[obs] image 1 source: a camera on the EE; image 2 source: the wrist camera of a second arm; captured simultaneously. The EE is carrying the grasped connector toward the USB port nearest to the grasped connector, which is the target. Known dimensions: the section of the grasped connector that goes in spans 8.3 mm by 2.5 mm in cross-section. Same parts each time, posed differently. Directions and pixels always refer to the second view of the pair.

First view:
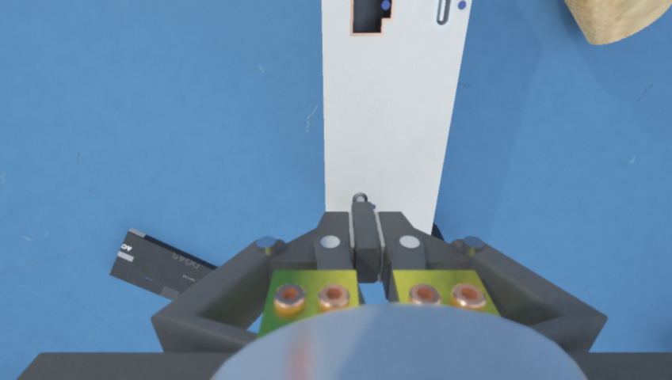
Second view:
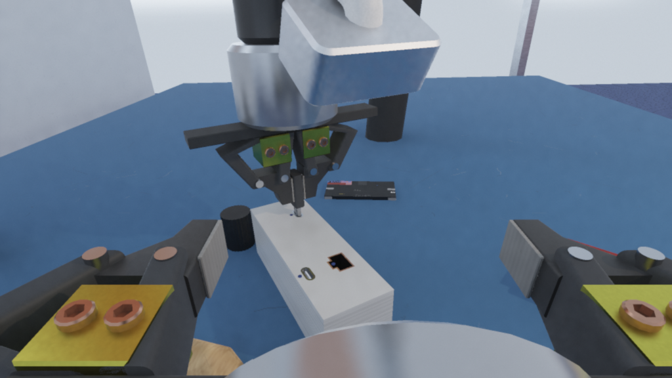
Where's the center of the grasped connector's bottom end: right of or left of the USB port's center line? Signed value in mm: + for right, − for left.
0
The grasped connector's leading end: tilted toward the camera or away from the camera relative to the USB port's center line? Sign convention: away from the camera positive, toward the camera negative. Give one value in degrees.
0

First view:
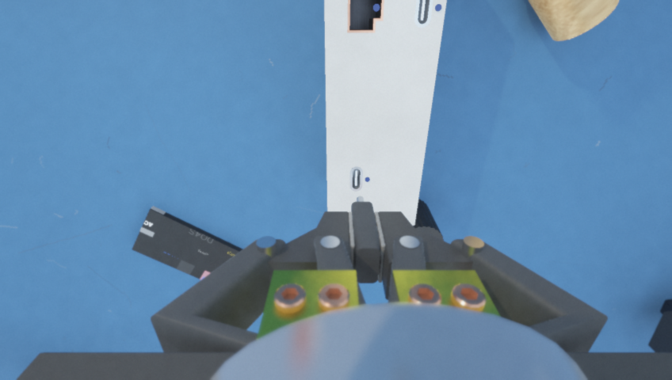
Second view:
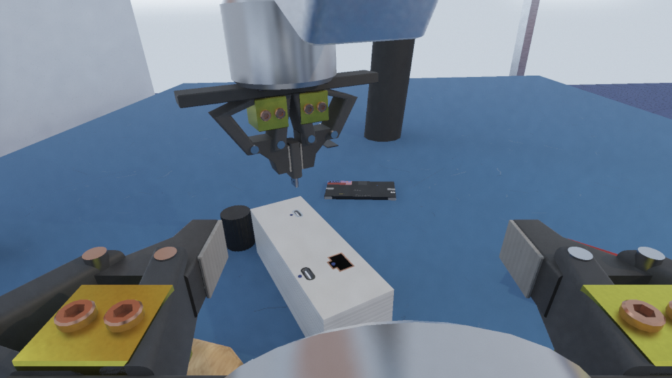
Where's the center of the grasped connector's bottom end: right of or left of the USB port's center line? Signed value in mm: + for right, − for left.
0
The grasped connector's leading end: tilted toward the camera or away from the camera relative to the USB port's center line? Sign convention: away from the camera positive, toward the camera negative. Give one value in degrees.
0

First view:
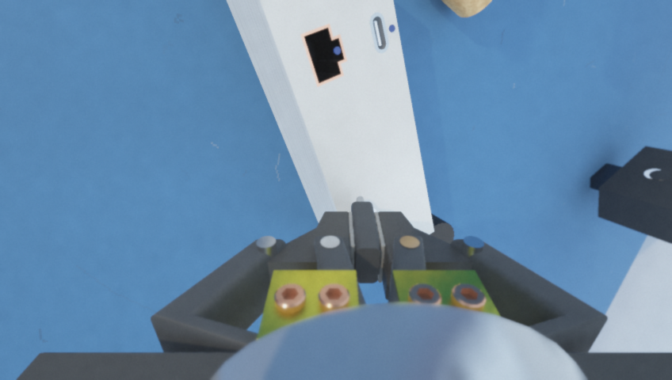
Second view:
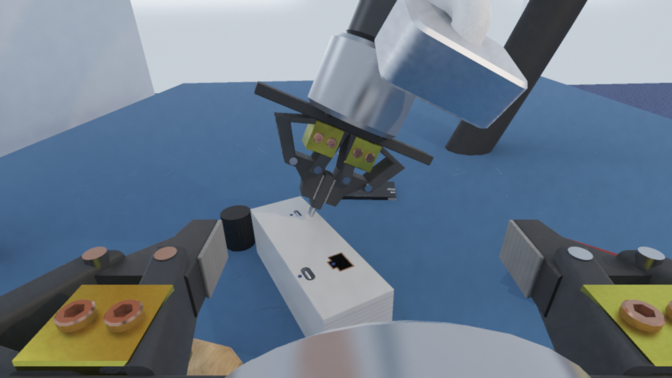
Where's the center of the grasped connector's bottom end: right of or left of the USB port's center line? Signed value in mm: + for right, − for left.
8
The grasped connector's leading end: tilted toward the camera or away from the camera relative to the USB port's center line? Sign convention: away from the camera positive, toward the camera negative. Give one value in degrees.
-7

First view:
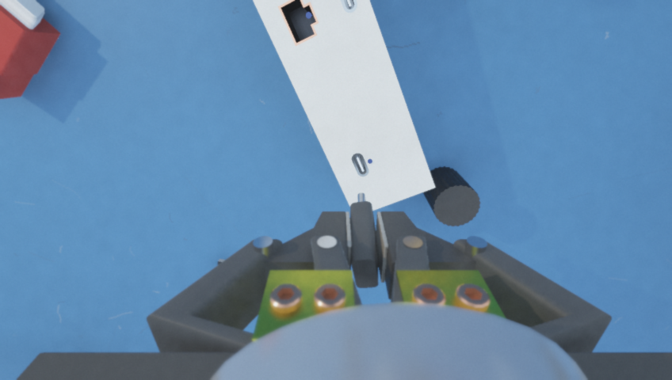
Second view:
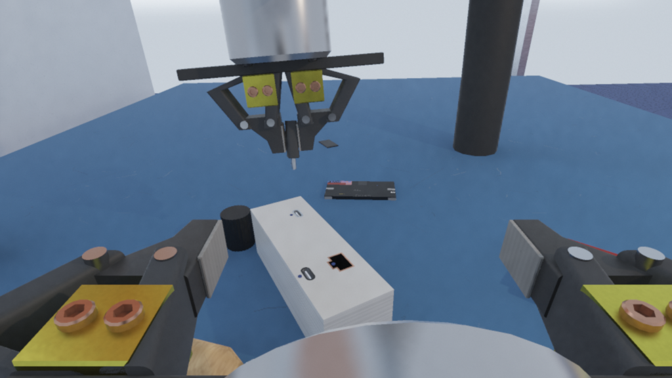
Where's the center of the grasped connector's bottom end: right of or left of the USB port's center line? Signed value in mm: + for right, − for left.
0
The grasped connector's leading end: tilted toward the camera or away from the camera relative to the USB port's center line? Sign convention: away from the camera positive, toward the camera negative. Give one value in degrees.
-15

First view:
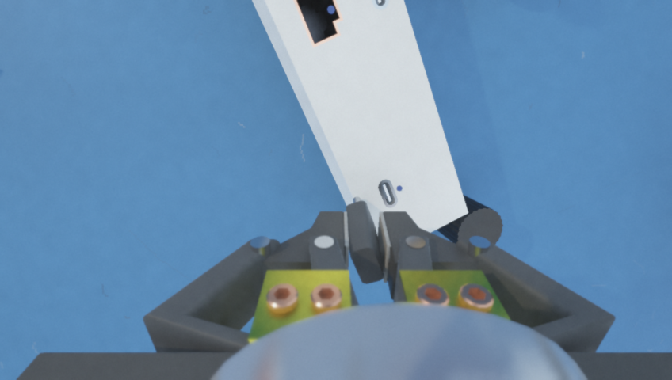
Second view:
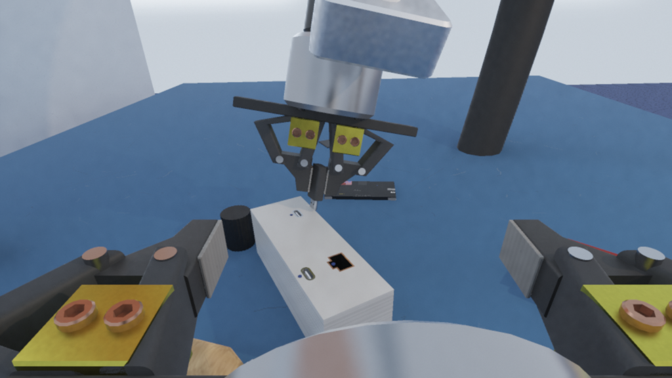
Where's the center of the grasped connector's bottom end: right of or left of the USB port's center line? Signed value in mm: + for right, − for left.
10
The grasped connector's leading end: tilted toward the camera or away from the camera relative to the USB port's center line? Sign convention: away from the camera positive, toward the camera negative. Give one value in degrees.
-11

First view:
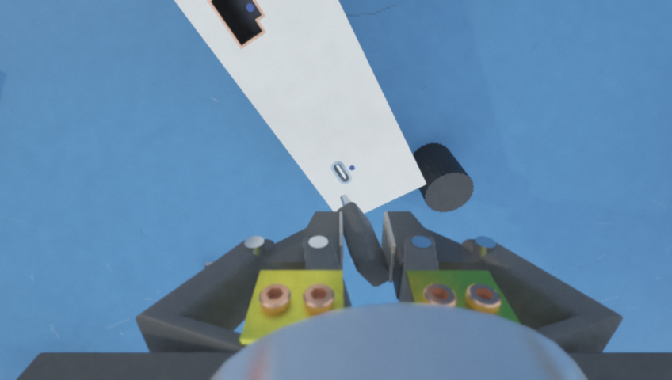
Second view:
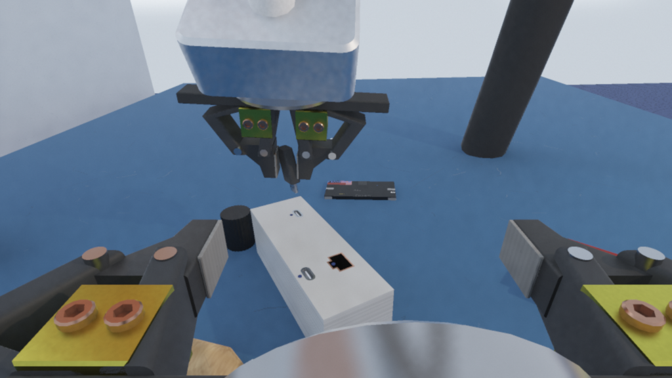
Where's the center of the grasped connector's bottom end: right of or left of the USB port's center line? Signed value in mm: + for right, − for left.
-1
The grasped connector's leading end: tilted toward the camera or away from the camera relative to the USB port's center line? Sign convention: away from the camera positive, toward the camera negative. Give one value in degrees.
-4
